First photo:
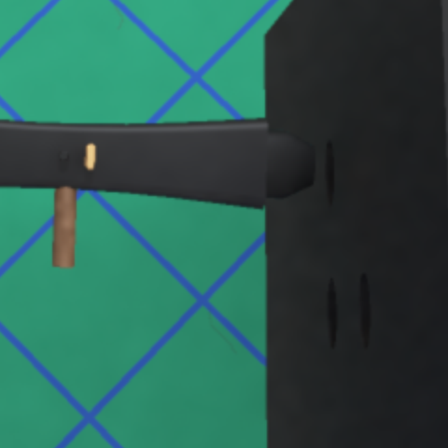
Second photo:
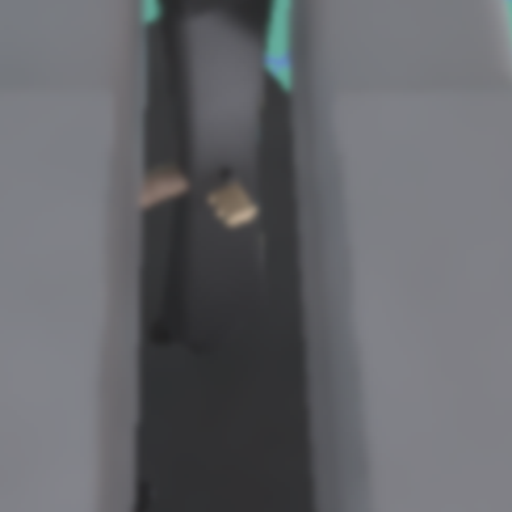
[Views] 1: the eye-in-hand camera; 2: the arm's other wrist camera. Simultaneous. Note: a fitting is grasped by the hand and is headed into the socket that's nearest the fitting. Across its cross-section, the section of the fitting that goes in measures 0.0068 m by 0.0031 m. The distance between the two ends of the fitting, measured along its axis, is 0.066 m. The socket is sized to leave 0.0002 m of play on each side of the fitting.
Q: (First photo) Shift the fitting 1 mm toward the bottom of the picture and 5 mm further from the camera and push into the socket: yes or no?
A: No. Turn the fitting 9 deg anticlockwise, as seen from its rear end. Then make that move, and push it straight in.
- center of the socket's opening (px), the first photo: (329, 173)
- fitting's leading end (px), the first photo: (313, 165)
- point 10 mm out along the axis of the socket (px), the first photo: (232, 169)
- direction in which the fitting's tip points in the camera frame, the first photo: [1.00, 0.04, -0.04]
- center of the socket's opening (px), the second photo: (183, 319)
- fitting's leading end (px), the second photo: (214, 341)
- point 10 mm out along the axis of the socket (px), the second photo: (182, 253)
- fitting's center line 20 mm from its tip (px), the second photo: (215, 196)
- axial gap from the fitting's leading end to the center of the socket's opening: 3 mm
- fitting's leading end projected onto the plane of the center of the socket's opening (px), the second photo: (214, 360)
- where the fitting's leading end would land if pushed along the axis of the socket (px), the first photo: (342, 166)
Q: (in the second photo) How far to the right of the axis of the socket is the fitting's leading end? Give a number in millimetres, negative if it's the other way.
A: 3
